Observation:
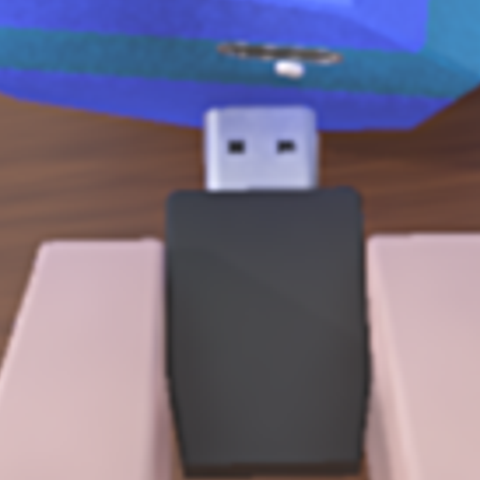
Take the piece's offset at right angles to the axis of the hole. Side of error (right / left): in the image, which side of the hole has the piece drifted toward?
Left
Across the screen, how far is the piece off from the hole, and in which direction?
1.0 mm to the left
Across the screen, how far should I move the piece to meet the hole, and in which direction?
1.0 mm to the right
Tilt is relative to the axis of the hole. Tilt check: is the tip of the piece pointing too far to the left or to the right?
left
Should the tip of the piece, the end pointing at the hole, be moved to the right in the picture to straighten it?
Yes
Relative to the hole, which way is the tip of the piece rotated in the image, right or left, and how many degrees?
Left, 8 degrees
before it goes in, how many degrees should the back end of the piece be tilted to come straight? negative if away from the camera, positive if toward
-13°
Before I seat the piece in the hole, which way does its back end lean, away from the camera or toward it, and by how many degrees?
Toward the camera, by 13 degrees.
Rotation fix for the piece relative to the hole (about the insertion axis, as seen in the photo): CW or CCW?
CCW
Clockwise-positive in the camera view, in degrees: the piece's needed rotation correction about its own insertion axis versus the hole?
-12°
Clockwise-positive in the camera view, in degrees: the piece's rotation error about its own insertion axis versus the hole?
12°
